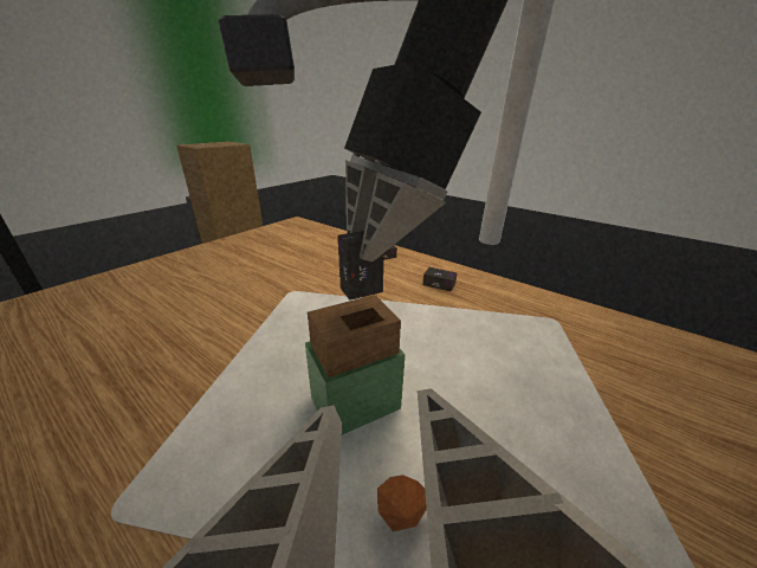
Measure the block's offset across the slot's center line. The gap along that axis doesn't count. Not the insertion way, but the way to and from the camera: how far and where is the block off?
14.1 mm too far from the camera
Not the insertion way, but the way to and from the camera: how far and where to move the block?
14.1 mm closer to the camera
